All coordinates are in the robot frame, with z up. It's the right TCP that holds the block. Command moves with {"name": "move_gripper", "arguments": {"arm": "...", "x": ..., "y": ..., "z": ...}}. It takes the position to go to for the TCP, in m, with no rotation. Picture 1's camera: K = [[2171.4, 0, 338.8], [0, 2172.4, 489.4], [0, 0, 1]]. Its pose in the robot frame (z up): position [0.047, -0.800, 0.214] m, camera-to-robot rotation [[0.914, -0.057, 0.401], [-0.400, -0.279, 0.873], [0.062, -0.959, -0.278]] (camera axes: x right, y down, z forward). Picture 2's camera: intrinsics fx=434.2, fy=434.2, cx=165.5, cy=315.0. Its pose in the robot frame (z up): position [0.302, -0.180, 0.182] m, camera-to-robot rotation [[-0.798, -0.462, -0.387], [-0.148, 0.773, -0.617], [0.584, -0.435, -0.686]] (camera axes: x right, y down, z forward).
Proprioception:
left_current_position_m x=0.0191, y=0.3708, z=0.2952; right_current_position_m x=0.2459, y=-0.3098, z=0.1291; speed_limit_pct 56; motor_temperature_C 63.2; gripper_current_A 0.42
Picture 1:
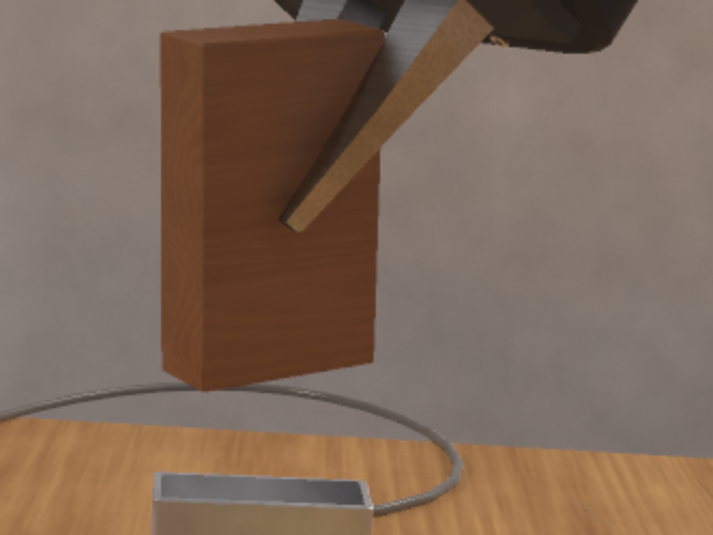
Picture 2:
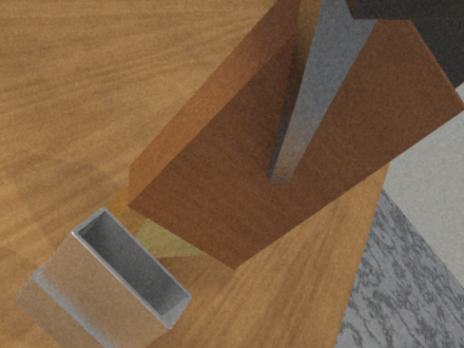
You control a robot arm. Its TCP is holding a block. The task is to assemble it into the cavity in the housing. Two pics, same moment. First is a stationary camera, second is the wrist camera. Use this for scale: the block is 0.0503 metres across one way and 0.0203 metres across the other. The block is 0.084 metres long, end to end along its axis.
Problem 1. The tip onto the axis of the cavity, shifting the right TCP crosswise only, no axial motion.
{"name": "move_gripper", "arguments": {"arm": "right", "x": 0.2459, "y": -0.3098, "z": 0.1291}}
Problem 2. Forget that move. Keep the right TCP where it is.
{"name": "move_gripper", "arguments": {"arm": "right", "x": 0.2459, "y": -0.3098, "z": 0.1291}}
